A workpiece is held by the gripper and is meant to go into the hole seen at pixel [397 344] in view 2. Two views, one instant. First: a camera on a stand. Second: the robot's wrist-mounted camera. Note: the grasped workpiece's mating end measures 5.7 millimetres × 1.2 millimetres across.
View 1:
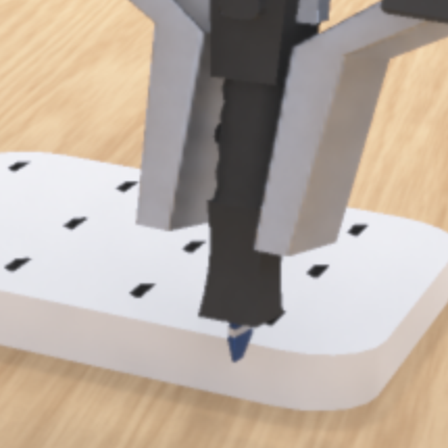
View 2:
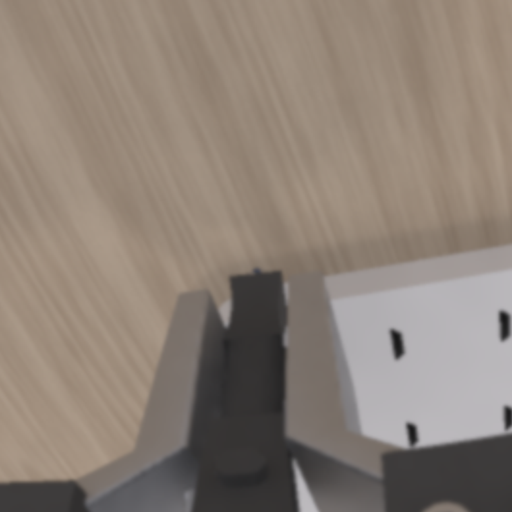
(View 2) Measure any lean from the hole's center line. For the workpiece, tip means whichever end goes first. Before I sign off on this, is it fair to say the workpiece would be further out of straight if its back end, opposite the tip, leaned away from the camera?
Yes
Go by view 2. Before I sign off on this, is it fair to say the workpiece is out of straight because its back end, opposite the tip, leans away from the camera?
Yes
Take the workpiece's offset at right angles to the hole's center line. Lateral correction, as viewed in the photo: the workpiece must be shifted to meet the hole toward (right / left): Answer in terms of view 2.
Right
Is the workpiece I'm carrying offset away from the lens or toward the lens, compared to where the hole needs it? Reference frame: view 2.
It's offset toward the lens.
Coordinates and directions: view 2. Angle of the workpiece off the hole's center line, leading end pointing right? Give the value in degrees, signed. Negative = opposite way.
-4
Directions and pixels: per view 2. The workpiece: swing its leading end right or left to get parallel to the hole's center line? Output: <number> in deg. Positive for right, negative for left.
4
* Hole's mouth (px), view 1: [141, 289]
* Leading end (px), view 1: [236, 360]
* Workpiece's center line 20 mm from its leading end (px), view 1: [251, 191]
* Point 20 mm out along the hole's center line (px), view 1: [156, 136]
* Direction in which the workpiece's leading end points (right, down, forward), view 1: [-0.04, 0.95, 0.30]
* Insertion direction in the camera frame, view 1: [-0.06, 0.92, 0.39]
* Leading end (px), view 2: [260, 274]
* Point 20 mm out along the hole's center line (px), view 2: [409, 433]
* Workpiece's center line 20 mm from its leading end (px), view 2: [257, 366]
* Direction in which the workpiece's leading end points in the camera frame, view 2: [-0.03, -0.56, 0.83]
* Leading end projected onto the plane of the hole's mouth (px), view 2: [260, 273]
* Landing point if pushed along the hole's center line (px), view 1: [236, 361]
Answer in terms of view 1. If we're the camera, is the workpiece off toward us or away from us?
toward us
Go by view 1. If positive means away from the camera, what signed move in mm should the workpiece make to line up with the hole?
+21 mm
